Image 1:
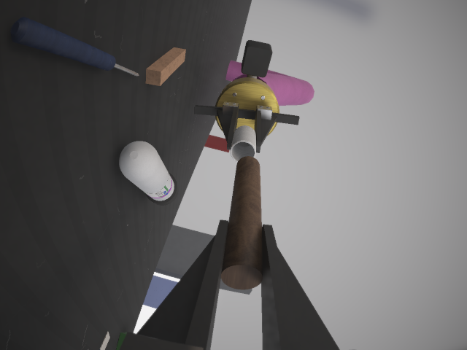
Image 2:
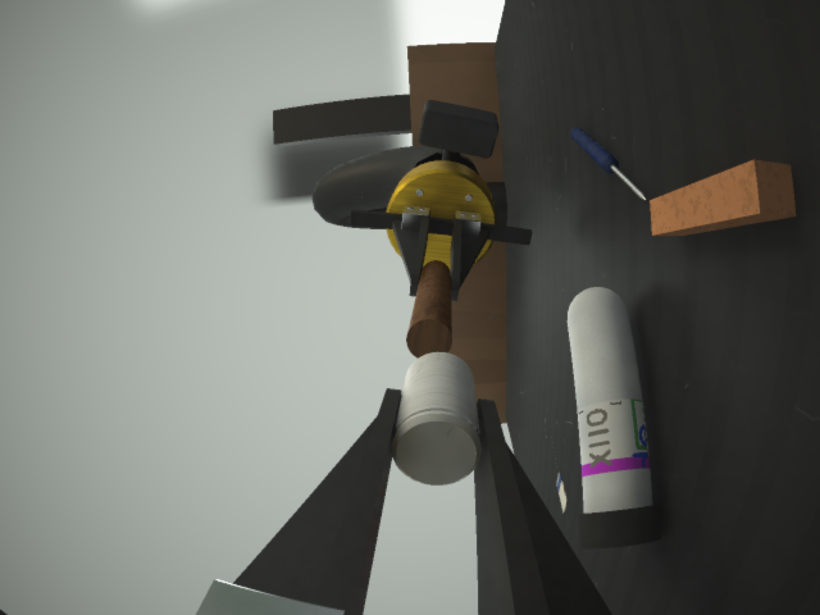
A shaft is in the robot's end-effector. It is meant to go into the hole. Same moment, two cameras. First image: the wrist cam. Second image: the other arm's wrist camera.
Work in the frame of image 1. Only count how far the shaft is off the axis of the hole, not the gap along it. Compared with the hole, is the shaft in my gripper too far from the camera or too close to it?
It's too close to the camera.
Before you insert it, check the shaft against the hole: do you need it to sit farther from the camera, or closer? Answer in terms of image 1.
Farther
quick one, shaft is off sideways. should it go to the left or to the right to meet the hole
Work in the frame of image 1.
to the left
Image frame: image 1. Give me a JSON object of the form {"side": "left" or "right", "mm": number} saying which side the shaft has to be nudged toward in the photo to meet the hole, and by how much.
{"side": "left", "mm": 4.6}
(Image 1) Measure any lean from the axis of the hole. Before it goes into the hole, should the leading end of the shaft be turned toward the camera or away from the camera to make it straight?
toward
